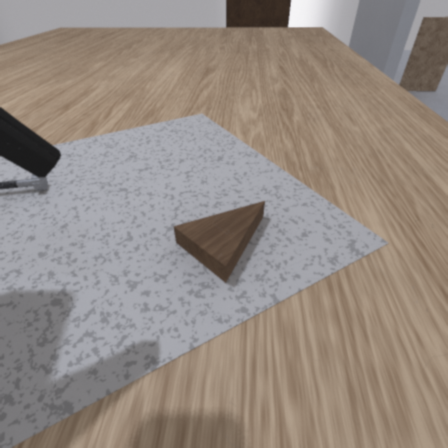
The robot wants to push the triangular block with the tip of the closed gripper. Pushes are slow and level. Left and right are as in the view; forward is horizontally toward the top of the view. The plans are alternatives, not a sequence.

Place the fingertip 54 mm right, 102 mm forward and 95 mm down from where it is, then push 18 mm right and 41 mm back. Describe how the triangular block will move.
It slides along with almost no turn.

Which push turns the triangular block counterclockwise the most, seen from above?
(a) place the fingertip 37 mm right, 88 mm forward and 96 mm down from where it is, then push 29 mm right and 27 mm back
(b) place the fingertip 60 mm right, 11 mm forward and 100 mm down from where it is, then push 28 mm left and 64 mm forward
(a)

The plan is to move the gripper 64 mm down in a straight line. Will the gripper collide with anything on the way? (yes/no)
no

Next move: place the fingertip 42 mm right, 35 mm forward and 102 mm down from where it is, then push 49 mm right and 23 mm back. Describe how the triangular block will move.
It slides, and turns counterclockwise by about 10° (seen from above).

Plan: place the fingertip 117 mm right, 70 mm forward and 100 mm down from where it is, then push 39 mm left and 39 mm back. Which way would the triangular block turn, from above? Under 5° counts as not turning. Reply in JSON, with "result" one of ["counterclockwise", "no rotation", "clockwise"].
{"result": "clockwise"}

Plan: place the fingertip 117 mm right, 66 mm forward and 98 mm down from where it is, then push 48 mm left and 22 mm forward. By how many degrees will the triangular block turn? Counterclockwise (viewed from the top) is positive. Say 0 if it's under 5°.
61

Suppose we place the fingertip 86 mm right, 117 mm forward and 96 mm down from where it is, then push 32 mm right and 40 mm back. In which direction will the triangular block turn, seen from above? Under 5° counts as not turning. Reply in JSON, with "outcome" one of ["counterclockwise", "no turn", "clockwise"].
{"outcome": "clockwise"}

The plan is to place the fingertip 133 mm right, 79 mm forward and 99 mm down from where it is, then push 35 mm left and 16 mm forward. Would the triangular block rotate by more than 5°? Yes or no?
Yes

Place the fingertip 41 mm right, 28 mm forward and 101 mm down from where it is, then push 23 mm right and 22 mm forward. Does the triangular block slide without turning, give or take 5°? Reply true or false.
true
